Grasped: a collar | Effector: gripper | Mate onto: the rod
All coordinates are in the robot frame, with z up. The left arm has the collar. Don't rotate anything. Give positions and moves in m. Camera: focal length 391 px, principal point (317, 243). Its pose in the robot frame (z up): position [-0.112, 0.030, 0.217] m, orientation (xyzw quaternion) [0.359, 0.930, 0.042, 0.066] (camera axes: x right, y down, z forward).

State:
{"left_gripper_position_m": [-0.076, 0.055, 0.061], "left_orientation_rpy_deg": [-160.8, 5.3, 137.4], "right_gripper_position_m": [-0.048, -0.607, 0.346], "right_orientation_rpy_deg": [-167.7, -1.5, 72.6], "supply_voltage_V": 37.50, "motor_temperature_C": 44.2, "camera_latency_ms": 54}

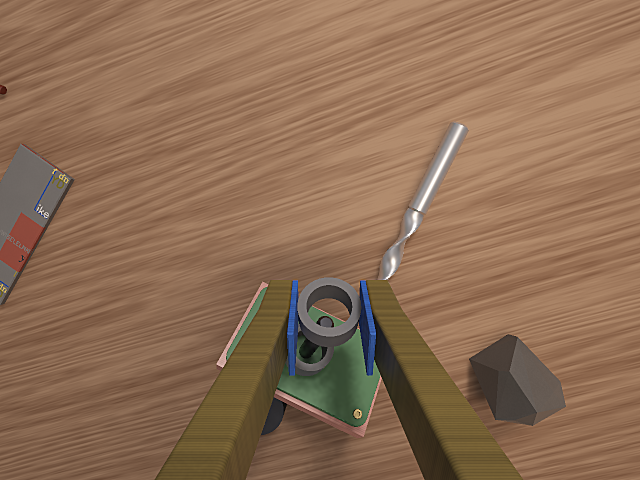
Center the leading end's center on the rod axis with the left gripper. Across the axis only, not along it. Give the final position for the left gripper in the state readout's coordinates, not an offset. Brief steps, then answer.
Now at [-0.076, 0.055, 0.061]
Move by [0.000, 0.001, 0.000]
x: -0.076 + 0.000 = -0.076
y: 0.055 + 0.001 = 0.056
z: 0.061 + 0.000 = 0.061
So: [-0.076, 0.056, 0.061]

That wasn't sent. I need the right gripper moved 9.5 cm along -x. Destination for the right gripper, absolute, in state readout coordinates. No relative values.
[-0.143, -0.607, 0.346]
